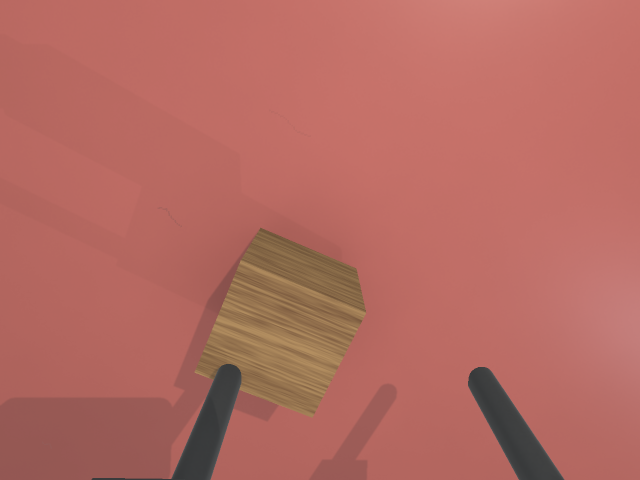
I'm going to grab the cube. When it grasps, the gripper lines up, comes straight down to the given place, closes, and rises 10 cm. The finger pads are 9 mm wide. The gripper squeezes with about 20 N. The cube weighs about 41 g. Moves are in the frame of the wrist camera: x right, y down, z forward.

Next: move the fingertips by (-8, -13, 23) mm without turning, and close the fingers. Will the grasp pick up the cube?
No
